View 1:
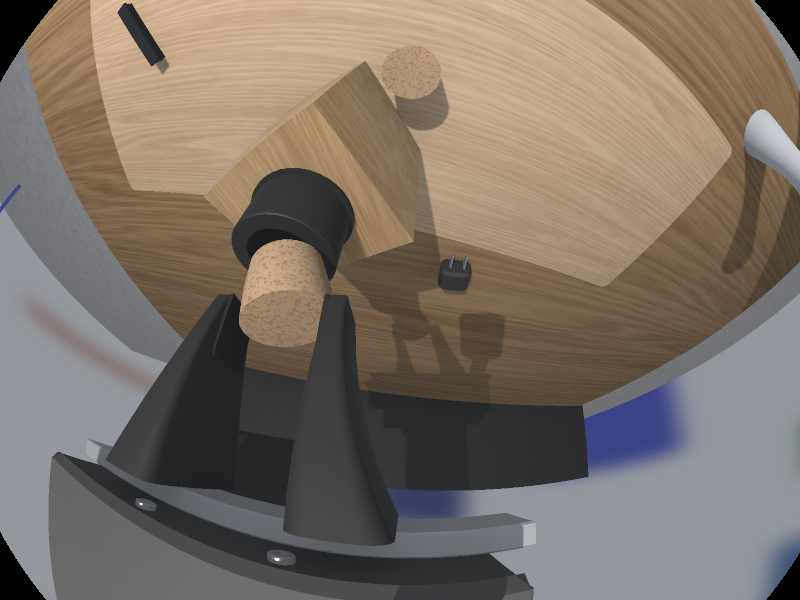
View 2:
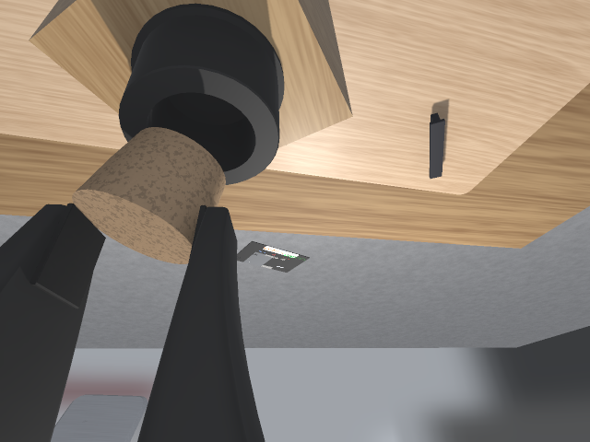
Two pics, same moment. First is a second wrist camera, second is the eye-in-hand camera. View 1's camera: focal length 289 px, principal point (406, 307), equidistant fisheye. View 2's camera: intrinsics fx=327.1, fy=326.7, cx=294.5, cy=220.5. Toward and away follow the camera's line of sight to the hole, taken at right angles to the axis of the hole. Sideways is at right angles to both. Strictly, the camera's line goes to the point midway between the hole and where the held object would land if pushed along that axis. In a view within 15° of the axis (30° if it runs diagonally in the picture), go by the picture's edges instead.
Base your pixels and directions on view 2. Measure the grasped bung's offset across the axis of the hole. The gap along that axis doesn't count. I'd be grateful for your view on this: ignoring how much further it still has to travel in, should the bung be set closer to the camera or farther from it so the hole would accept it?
closer

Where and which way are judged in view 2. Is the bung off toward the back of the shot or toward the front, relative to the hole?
Toward the back

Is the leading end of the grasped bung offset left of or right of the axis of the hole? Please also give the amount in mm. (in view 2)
Left, 4 mm

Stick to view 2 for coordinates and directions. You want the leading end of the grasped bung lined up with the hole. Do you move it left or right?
Right

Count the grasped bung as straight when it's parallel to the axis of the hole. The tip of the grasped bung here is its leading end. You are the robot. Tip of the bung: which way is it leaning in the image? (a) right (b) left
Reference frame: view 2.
a

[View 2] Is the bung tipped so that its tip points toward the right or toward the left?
Its tip points toward the right.
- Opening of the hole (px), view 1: (281, 257)
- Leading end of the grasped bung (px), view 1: (286, 267)
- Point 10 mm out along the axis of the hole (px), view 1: (272, 277)
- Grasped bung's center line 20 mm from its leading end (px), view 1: (288, 314)
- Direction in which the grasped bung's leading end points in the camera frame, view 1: [-0.27, -0.81, 0.52]
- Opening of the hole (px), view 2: (203, 138)
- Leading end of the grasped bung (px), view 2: (181, 165)
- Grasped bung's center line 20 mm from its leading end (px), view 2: (143, 221)
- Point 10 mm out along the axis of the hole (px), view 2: (199, 163)
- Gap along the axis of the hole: 8 mm
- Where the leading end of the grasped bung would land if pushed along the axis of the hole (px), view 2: (185, 146)
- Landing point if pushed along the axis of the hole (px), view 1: (292, 252)

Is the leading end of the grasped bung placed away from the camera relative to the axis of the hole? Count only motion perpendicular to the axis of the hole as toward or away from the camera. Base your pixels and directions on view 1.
No

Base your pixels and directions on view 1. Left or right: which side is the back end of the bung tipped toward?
Right

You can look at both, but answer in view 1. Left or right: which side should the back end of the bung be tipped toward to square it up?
Left
